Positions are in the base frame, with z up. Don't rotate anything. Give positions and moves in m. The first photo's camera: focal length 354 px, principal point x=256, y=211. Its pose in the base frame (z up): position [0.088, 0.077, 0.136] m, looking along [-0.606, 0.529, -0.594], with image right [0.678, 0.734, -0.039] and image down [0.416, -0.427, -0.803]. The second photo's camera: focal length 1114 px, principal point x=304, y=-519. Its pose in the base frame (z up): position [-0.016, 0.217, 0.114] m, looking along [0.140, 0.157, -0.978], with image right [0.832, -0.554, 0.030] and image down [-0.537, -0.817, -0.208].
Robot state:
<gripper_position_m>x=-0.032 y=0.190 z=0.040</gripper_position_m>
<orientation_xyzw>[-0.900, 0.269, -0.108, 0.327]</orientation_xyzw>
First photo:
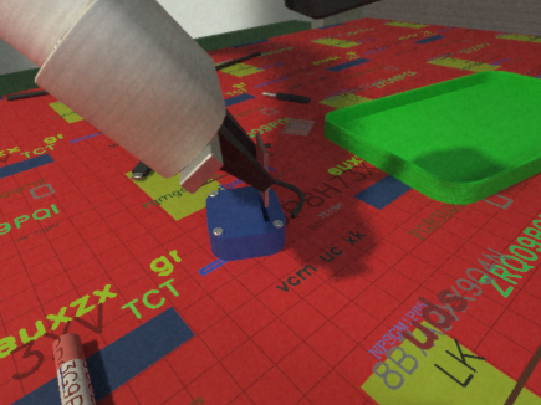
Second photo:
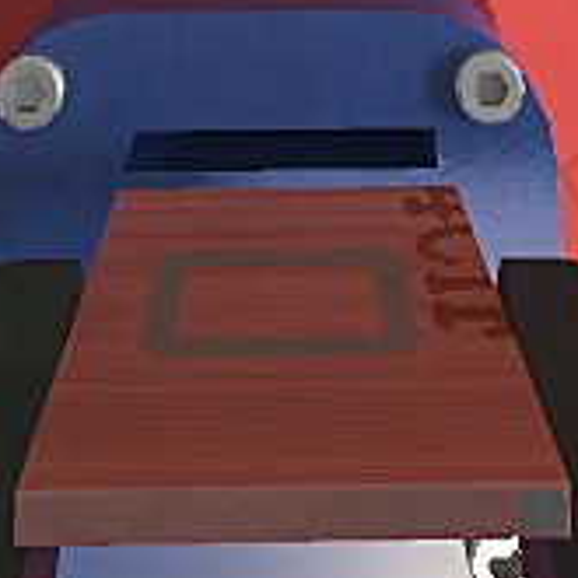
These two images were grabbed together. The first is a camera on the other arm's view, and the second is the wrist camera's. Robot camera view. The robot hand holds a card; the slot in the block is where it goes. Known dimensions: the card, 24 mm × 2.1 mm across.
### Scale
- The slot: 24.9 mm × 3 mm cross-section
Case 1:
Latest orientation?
[-0.900, 0.269, -0.108, 0.327]
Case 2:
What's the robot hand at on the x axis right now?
-0.032 m
